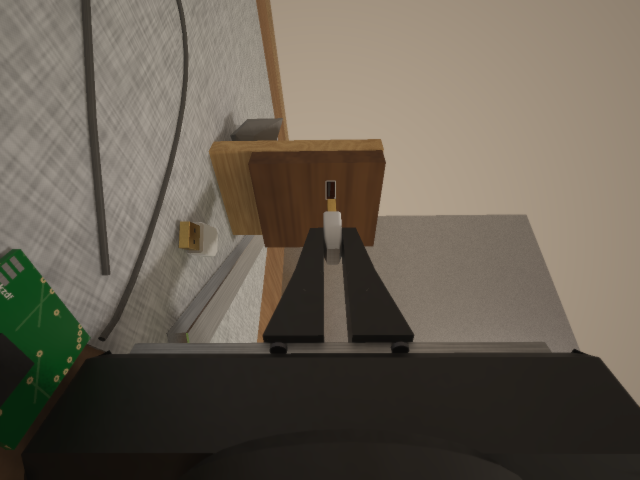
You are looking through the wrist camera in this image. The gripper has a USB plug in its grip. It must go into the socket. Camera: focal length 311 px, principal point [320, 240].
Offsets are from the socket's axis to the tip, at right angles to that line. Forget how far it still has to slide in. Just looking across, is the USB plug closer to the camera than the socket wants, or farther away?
closer
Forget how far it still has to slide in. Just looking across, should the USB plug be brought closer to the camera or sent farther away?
farther away
